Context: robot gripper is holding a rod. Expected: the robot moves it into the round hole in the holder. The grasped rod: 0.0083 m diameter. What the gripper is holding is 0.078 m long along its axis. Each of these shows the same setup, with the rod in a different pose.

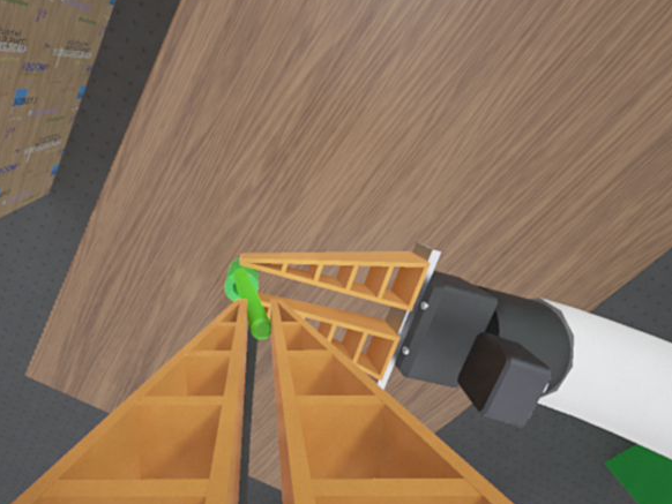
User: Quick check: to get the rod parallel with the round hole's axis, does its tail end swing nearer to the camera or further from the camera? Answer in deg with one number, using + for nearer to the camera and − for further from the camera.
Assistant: -4
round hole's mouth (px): (241, 287)
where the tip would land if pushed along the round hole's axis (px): (240, 269)

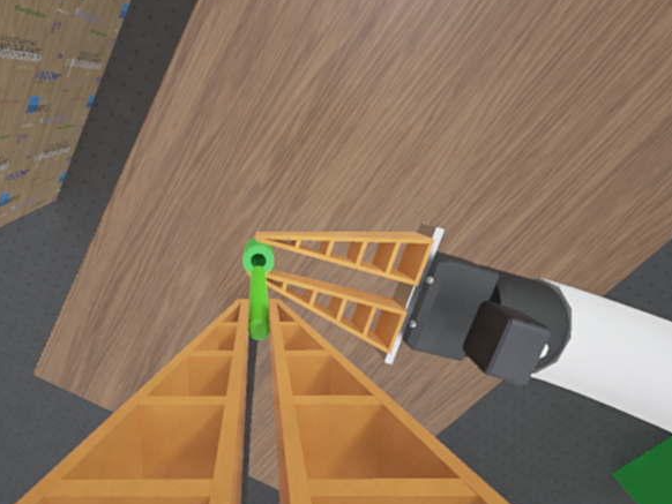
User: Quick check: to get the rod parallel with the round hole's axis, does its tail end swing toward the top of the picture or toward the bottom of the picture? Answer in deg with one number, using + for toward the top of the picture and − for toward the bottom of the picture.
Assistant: 0
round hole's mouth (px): (258, 260)
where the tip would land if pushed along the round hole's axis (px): (258, 260)

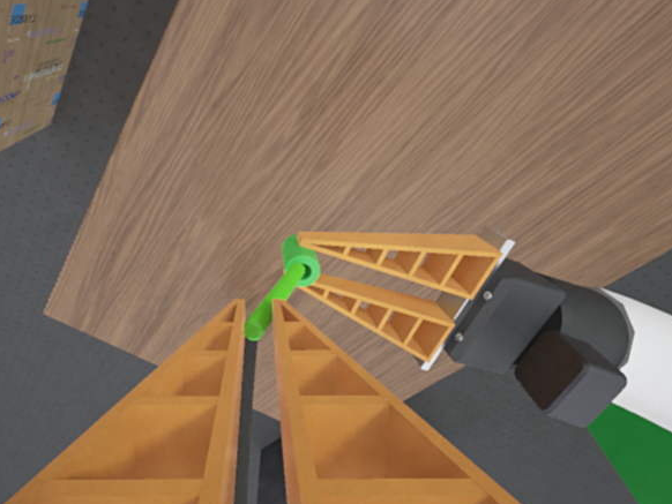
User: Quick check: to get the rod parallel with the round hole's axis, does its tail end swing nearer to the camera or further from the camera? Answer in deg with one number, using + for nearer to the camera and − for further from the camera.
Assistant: -13
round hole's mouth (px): (302, 271)
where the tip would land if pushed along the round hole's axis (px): (298, 267)

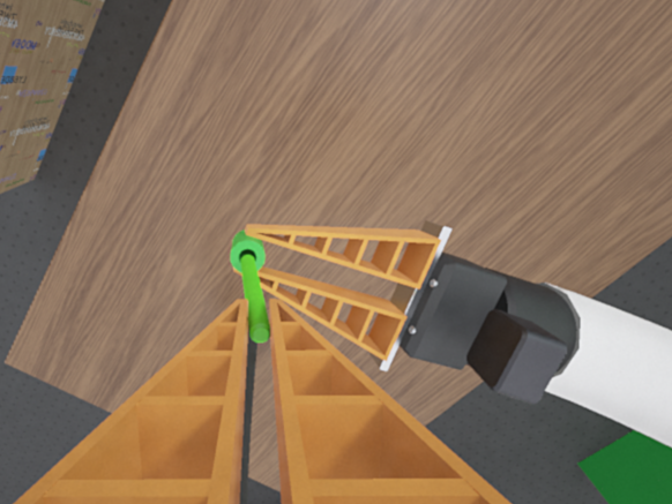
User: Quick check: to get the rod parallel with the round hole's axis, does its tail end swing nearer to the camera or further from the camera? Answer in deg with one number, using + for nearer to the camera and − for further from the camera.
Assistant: +4
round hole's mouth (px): (247, 257)
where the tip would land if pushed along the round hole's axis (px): (247, 259)

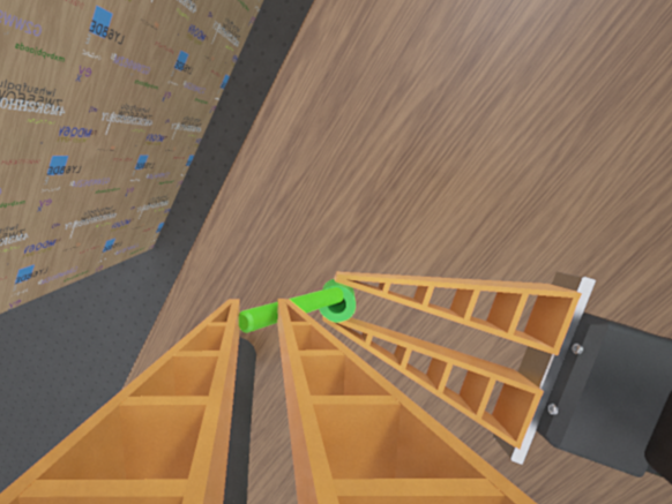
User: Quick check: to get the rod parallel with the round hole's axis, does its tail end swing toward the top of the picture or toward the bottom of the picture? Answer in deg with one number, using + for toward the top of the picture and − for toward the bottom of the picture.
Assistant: 0
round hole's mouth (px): (336, 304)
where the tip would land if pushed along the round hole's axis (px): (337, 293)
